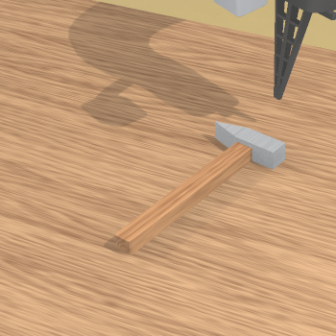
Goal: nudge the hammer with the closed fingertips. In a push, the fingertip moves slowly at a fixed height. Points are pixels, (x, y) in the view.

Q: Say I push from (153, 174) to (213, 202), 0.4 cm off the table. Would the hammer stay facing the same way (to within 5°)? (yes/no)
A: no

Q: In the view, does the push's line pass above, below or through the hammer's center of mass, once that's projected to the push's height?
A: Below it

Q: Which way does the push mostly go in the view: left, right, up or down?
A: right
